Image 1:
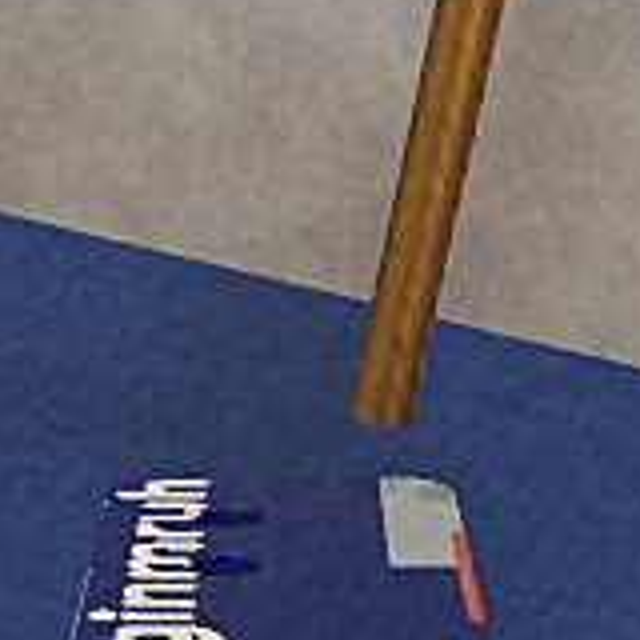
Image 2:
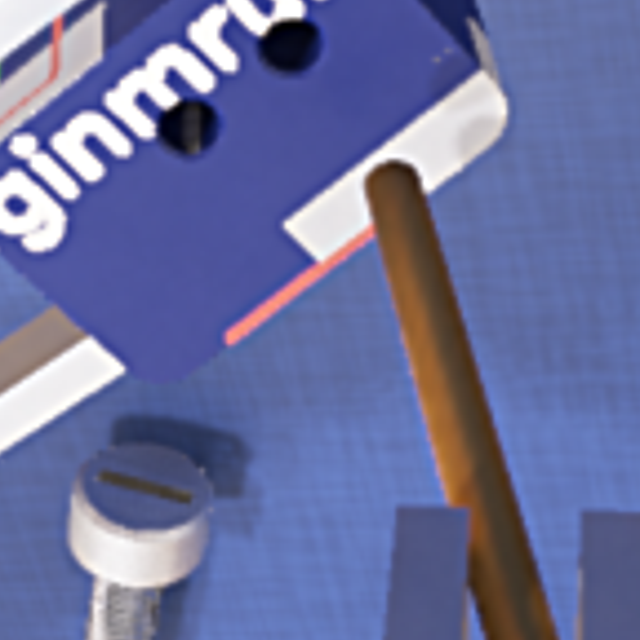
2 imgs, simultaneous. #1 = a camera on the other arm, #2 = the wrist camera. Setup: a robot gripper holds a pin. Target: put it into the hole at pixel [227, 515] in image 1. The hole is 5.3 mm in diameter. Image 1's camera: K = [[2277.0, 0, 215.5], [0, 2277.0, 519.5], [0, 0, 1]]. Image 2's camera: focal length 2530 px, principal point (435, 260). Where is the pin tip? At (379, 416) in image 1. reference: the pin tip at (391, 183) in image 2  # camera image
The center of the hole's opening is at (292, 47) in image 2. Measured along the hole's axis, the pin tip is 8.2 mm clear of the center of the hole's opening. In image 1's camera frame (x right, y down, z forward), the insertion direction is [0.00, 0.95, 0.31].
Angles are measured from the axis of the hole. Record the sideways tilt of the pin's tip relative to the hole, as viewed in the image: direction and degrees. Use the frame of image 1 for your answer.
Left, 10°
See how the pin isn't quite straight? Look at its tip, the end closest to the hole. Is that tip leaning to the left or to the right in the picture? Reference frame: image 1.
Left
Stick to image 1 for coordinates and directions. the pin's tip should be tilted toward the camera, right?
yes
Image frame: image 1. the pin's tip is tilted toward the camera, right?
no
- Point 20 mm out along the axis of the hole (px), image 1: (228, 268)
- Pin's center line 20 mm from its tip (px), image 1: (433, 169)
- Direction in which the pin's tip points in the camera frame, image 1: [-0.18, 0.92, 0.35]
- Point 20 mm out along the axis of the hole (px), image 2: (305, 152)
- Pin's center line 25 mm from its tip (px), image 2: (447, 377)
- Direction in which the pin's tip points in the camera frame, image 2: [-0.18, -0.62, 0.77]
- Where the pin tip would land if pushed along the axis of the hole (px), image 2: (383, 139)
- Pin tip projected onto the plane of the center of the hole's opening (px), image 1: (377, 516)
